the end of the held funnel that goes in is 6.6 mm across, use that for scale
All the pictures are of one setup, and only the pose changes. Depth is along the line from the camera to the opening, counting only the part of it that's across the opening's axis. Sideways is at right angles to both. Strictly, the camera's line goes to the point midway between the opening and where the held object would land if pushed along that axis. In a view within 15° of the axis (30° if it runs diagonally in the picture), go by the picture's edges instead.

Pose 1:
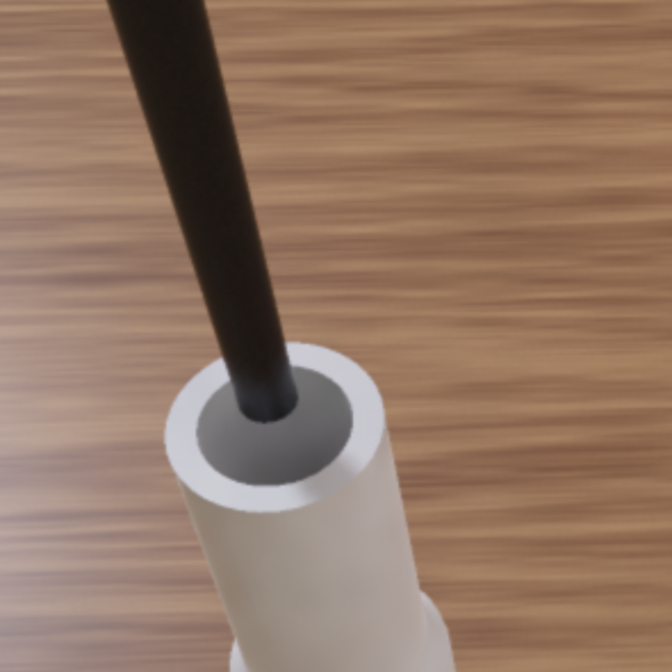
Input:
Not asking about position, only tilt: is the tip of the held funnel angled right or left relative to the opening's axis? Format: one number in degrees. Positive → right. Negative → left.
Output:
0
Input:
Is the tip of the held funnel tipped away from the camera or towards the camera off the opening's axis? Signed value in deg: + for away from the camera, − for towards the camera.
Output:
0
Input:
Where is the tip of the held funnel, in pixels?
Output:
(268, 399)
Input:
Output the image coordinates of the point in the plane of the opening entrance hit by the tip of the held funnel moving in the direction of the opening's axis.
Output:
(275, 424)
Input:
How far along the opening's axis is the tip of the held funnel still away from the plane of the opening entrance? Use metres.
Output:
0.0034 m

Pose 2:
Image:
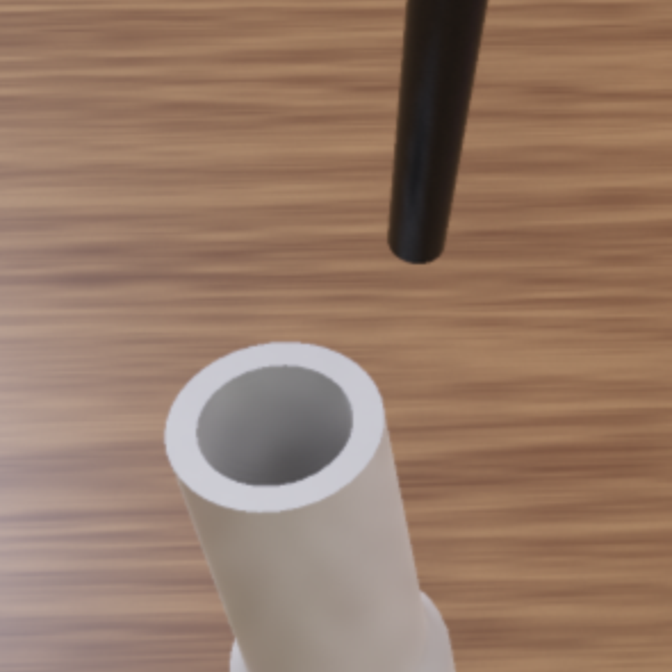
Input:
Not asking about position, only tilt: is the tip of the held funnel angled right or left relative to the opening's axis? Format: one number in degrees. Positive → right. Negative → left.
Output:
-9
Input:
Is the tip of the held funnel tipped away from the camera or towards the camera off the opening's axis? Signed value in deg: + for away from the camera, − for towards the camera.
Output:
+11
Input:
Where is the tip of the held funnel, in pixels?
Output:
(416, 240)
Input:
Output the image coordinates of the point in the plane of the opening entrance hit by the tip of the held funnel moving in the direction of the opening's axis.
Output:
(425, 297)
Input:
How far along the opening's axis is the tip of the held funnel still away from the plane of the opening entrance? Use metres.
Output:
0.0075 m

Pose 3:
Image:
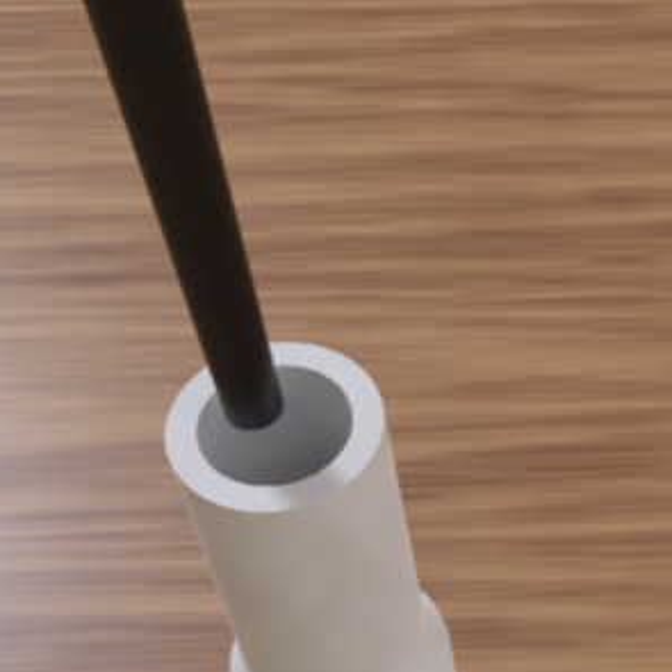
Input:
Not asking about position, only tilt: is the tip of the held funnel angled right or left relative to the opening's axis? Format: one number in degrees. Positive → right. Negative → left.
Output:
0
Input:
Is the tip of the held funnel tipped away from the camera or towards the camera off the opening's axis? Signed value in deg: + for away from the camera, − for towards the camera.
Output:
0
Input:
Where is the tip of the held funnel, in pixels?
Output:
(253, 407)
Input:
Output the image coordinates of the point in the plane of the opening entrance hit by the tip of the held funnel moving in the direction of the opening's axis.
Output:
(262, 437)
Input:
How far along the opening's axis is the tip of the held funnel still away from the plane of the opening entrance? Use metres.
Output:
0.0042 m

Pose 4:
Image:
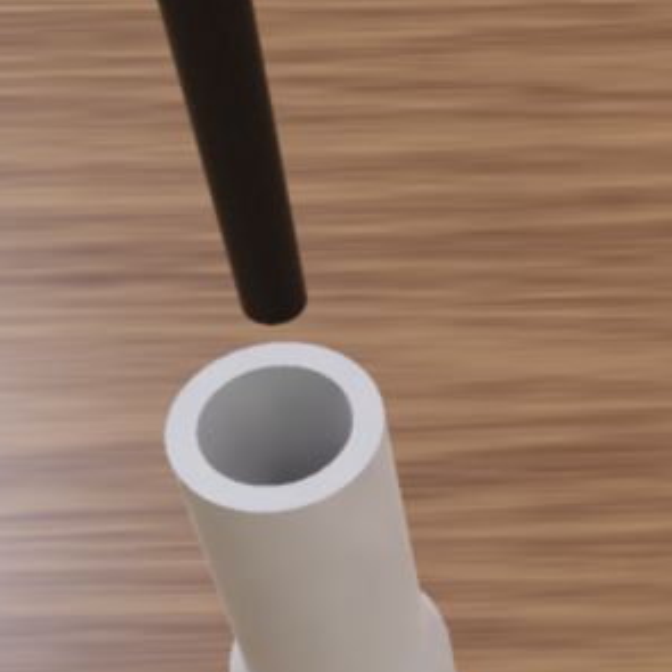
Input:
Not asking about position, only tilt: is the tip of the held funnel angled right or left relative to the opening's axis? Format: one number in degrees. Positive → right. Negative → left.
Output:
-1
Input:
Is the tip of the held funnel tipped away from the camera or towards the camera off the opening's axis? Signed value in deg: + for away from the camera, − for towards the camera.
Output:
+1
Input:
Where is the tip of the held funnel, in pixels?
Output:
(274, 300)
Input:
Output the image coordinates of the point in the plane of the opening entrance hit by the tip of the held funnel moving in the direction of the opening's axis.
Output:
(316, 462)
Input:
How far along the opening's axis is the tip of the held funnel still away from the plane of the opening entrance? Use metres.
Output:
0.0209 m

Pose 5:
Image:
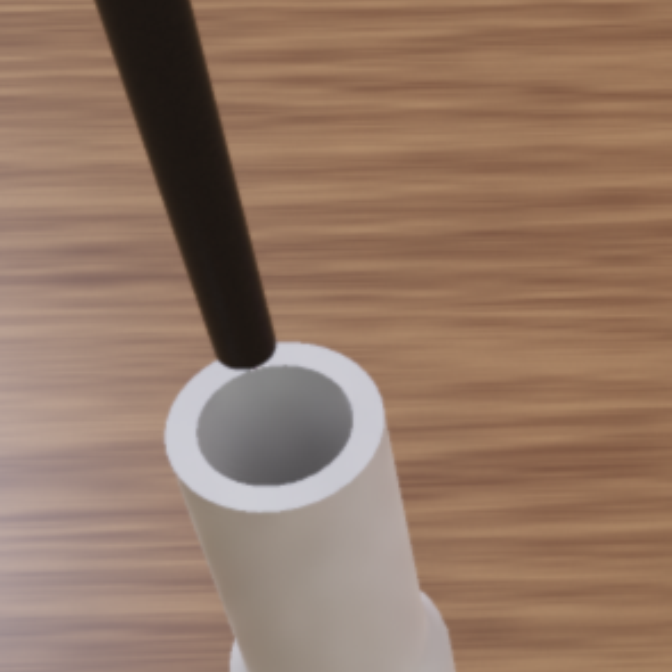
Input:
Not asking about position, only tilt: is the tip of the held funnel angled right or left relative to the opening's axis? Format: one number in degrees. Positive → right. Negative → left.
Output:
0
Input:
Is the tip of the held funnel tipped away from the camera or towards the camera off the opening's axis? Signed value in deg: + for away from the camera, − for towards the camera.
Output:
0
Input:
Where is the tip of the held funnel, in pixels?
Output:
(245, 346)
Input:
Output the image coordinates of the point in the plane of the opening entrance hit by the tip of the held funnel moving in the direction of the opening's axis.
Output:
(269, 429)
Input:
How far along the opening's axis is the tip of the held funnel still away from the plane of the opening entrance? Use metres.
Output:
0.0111 m

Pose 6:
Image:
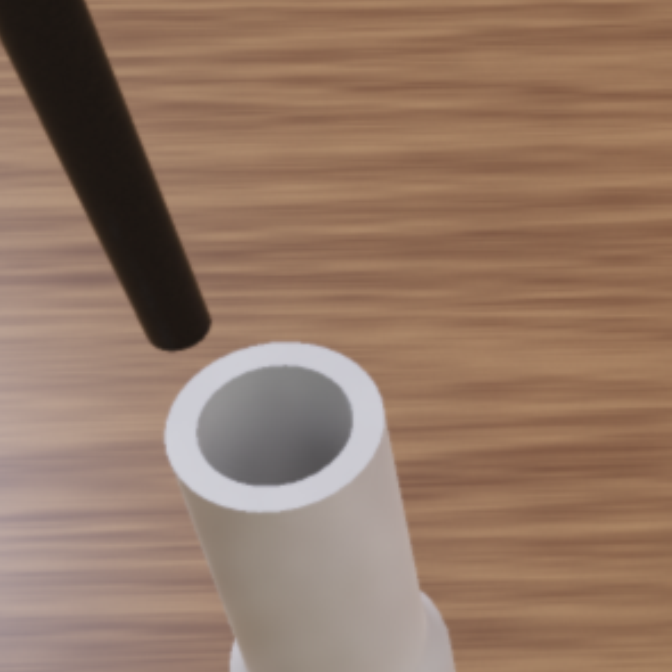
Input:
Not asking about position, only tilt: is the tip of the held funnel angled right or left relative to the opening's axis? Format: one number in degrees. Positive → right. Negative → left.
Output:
+4
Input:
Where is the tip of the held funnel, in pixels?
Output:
(178, 326)
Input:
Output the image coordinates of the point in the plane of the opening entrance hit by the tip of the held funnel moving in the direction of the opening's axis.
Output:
(225, 470)
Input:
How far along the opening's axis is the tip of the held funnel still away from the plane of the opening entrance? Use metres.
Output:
0.0188 m
